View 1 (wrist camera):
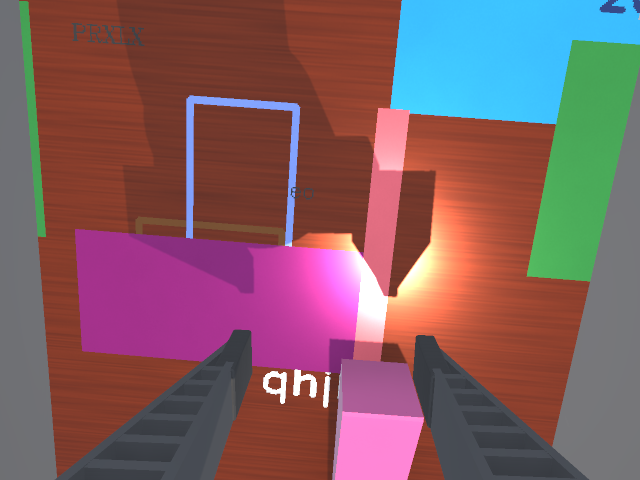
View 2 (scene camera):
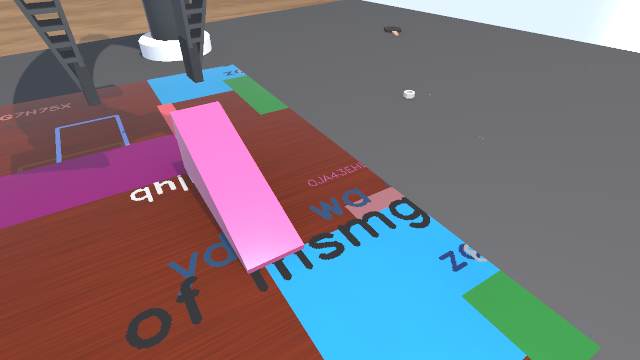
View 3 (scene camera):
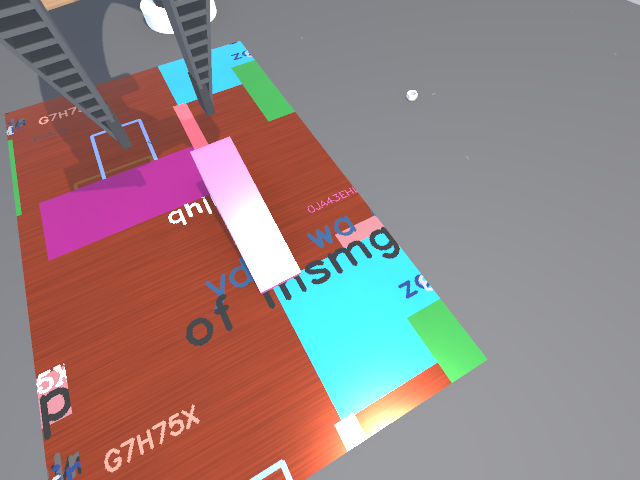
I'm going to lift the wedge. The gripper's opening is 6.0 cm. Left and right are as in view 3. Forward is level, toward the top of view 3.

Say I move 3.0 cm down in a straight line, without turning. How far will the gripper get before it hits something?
All the way
